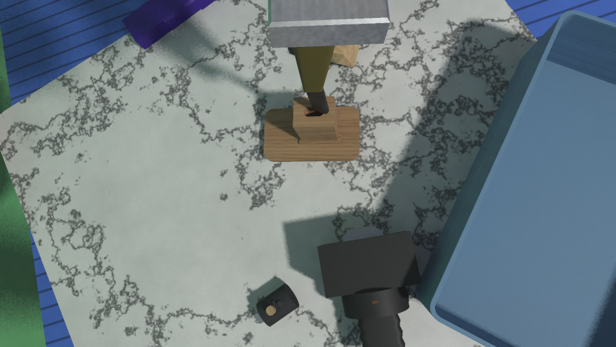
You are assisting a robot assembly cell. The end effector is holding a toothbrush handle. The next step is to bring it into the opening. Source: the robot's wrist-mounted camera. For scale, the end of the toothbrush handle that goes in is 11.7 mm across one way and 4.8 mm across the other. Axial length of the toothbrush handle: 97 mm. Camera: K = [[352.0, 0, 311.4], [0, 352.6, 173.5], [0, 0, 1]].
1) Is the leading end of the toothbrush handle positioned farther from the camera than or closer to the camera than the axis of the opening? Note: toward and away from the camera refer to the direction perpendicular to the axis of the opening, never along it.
Closer

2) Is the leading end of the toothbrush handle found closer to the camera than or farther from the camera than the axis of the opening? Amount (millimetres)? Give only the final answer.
Closer, 1.9 mm

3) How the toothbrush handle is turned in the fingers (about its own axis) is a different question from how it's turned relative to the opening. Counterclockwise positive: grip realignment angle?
+32.0°

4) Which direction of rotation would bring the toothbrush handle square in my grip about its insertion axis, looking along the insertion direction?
Counterclockwise

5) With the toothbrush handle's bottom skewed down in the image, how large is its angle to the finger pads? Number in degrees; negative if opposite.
-5.1

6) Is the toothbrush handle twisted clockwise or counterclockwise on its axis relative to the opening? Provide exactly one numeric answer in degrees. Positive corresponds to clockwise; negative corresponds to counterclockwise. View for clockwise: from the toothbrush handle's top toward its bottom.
27.9

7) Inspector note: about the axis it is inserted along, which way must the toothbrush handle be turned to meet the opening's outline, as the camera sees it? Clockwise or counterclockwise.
counterclockwise

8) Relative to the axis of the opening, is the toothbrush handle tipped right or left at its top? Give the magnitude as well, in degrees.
0.0°

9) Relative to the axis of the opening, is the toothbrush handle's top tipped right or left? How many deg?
0.0°

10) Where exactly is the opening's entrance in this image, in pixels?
[313, 111]

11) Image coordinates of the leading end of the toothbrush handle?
[321, 110]

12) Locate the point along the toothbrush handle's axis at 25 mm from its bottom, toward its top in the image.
[316, 95]

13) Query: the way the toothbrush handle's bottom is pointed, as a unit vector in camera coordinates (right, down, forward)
[0.13, 0.16, 0.98]

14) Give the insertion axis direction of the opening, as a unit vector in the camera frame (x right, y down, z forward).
[0.13, 0.16, 0.98]

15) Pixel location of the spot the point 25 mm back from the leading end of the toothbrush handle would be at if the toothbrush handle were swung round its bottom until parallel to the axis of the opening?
[316, 95]

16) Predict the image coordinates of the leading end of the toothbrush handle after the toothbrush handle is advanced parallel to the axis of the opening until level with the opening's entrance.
[321, 111]
